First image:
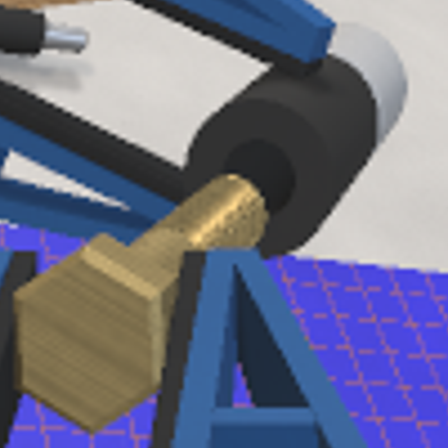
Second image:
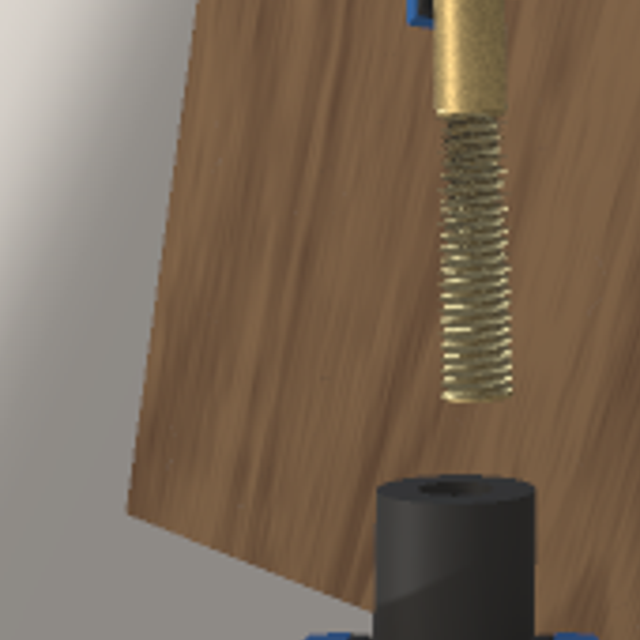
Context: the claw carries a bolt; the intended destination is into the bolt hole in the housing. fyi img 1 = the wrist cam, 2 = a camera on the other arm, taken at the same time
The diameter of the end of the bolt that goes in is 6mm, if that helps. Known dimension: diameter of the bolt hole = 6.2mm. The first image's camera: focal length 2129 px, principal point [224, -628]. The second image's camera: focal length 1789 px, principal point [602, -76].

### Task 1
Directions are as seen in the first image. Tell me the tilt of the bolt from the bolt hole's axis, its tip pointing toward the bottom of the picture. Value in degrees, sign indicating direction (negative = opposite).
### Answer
+2

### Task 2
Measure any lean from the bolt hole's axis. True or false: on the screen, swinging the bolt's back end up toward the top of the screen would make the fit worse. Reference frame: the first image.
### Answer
True

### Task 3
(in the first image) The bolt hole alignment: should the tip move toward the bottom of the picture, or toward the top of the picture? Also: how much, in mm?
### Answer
up, 1.4 mm

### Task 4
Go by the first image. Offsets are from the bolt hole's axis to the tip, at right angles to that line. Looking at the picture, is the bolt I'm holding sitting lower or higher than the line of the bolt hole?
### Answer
lower
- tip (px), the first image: [230, 214]
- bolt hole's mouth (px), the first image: [258, 178]
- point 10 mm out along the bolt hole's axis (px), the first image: [234, 204]
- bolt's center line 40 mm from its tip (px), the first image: [99, 330]
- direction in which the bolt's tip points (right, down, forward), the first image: [0.21, 0.20, 0.96]
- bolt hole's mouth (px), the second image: [456, 488]
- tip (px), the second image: [477, 397]
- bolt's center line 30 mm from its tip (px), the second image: [469, 23]
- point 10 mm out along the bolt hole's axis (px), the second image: [458, 360]
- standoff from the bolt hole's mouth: 7.1 mm
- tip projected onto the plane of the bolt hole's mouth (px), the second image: [476, 489]
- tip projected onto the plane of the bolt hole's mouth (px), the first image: [248, 195]

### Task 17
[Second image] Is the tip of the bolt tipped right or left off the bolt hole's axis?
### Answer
right

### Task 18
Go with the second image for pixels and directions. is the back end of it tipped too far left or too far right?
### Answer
left
